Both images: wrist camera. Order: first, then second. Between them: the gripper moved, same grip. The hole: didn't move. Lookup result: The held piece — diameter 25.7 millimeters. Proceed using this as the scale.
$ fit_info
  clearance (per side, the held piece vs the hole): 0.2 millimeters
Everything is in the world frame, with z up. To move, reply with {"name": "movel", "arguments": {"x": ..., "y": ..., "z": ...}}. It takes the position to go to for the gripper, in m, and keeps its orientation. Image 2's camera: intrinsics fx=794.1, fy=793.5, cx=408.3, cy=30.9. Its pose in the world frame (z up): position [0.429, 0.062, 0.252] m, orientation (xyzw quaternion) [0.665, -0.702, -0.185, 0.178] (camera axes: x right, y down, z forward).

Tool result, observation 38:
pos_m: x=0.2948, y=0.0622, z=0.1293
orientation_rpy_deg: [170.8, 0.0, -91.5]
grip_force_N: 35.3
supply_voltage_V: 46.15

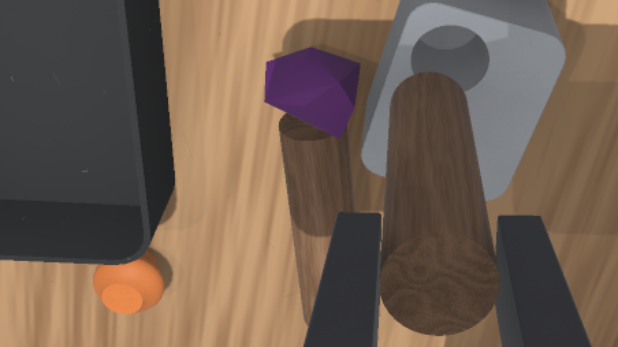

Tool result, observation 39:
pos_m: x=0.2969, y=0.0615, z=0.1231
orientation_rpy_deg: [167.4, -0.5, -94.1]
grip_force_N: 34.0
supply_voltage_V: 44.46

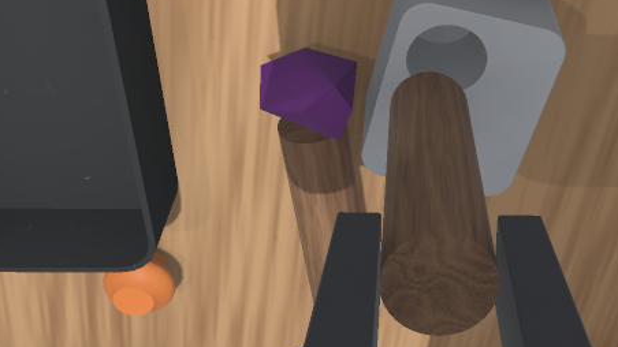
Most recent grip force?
34.0 N
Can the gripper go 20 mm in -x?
{"name": "movel", "arguments": {"x": 0.2769, "y": 0.0615, "z": 0.1231}}
